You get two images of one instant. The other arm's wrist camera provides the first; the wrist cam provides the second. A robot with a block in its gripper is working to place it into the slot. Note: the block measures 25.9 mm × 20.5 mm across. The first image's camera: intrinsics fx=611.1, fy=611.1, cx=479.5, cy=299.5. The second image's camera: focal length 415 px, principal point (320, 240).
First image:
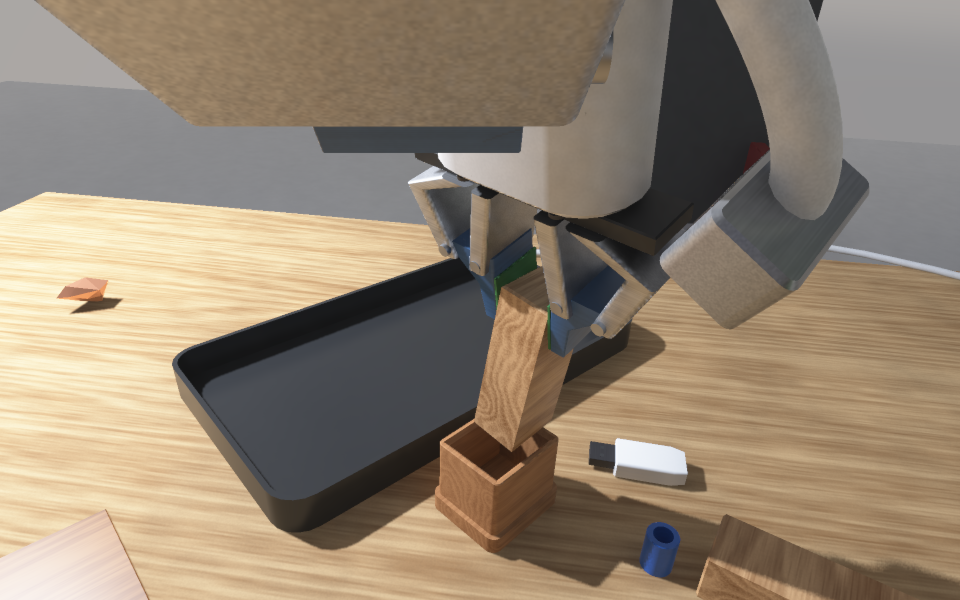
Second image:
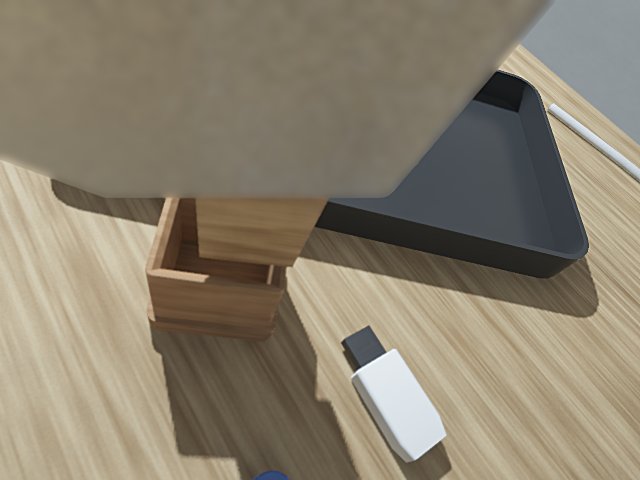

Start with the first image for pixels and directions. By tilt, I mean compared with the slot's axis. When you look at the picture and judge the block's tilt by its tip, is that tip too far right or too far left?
The tip is too far left.
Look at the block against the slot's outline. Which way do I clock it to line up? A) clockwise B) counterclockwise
A
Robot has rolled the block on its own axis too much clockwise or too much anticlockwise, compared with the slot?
anticlockwise
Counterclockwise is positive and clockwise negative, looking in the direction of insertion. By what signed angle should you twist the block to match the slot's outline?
-2°
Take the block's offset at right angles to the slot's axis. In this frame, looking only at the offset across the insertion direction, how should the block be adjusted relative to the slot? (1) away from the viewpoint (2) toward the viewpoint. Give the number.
2
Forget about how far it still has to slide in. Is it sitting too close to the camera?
No
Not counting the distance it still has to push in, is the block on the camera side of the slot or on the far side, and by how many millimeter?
On the far side, 5.2 mm.
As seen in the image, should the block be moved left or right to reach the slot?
Left
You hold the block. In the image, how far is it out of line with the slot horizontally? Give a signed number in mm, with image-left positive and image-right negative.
-4.8 mm
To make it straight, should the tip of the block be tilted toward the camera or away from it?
The tip should be tilted 6° toward the camera.
